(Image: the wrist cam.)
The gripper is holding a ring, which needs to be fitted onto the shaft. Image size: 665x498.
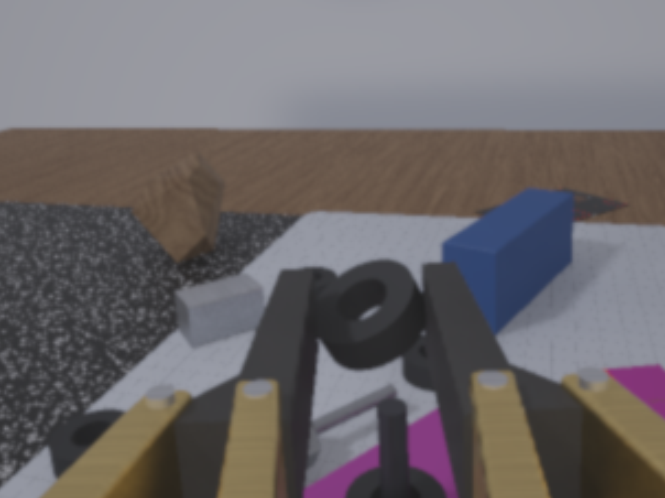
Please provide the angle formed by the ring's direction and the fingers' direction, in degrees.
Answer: 74

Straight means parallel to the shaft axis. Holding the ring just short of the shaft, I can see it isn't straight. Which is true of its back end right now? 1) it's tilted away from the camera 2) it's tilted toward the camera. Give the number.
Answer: 2

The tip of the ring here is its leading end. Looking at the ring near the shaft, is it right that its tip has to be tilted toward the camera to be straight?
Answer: Yes

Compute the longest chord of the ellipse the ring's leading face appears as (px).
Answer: 111

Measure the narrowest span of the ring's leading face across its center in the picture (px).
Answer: 73

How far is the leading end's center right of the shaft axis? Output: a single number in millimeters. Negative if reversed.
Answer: -2.6

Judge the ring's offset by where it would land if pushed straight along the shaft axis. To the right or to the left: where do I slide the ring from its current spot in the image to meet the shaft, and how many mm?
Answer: To the right, 2.6 mm

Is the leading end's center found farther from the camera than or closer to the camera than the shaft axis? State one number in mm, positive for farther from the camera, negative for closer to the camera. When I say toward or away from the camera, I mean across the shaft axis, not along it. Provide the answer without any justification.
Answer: -0.7

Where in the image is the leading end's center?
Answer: (377, 326)

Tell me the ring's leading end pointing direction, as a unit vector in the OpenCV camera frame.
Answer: [0.44, 0.78, 0.45]

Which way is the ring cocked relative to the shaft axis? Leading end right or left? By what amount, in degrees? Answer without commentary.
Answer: 22° right

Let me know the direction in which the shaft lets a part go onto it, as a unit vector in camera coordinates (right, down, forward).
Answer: [0.06, 0.97, 0.24]

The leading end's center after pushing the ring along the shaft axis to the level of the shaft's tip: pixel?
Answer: (381, 408)

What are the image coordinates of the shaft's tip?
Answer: (391, 406)

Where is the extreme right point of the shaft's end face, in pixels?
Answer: (407, 405)
